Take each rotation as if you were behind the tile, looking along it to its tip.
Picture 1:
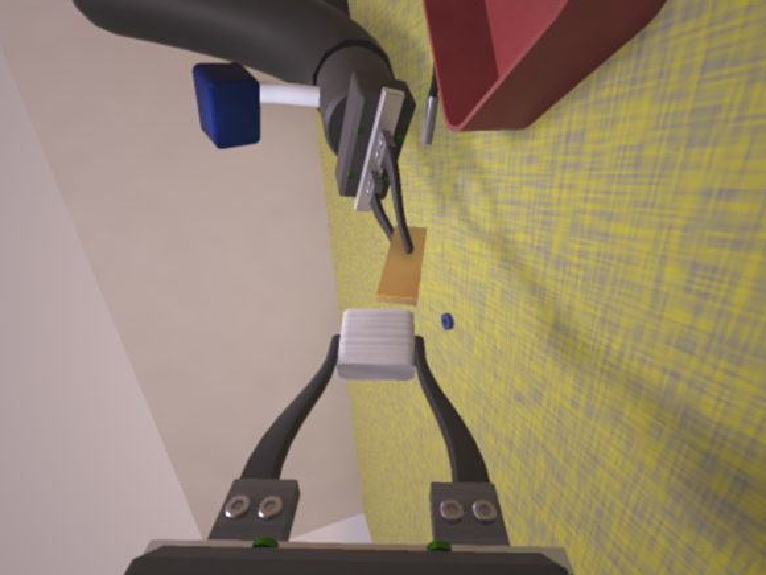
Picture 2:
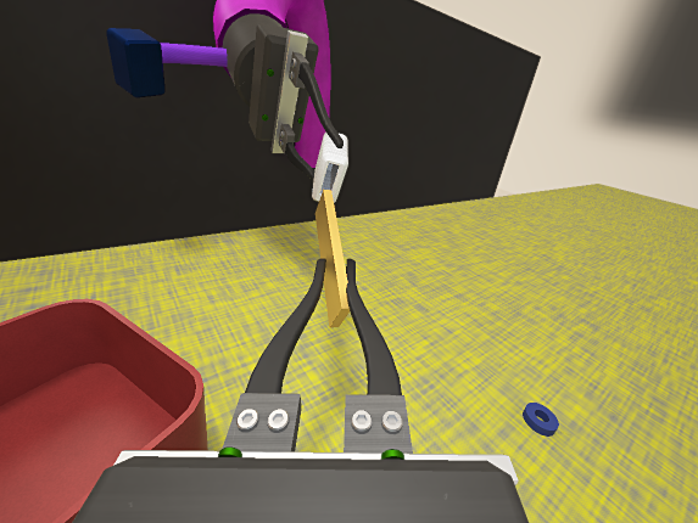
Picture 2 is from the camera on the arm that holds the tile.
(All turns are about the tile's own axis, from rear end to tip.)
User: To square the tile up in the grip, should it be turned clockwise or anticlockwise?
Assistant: anticlockwise
